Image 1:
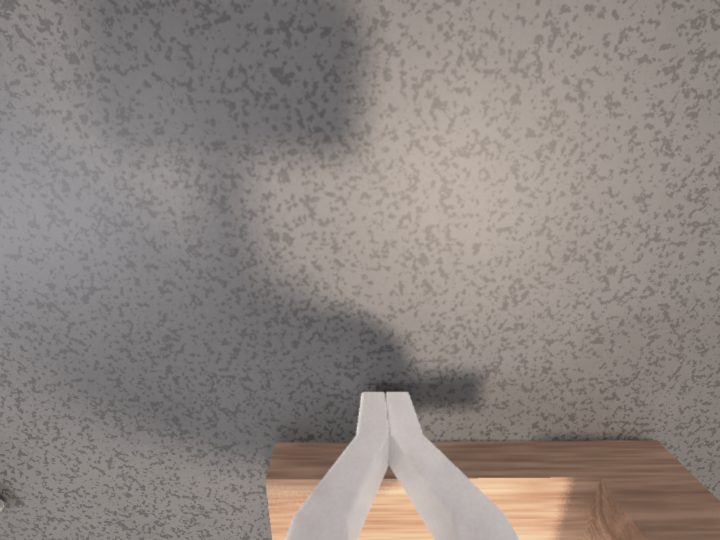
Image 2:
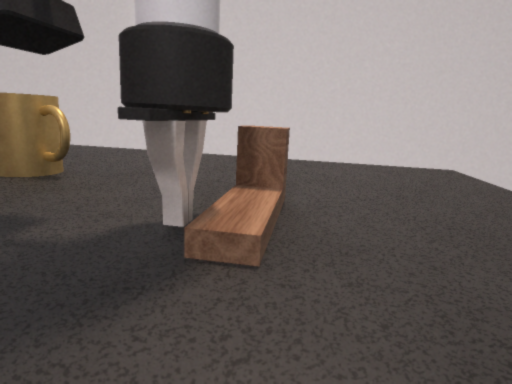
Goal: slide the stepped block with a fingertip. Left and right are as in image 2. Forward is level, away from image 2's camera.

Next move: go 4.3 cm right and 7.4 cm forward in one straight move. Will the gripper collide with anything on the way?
Yes.
